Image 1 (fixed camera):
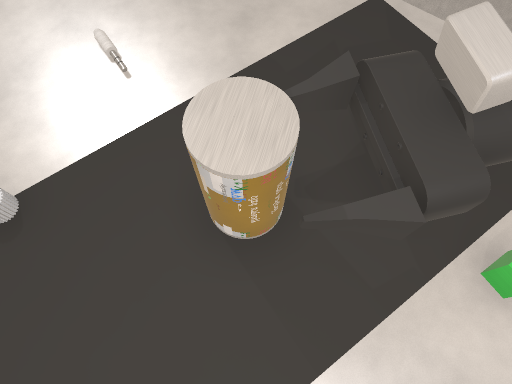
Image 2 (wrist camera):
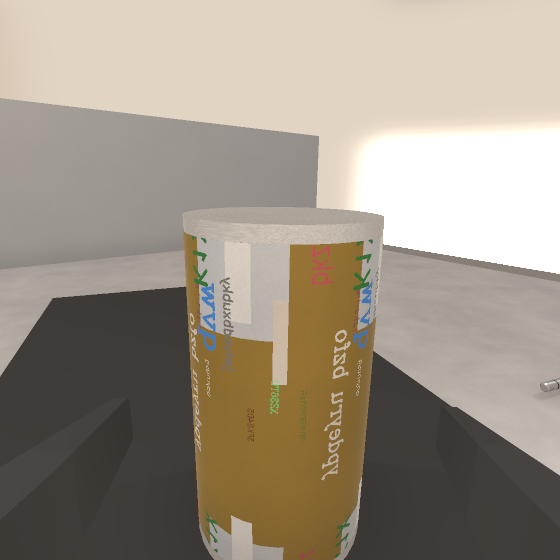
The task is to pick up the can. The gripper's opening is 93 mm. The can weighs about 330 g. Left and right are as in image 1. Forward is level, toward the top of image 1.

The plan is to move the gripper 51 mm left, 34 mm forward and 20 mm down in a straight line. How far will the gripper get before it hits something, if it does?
About 23 mm
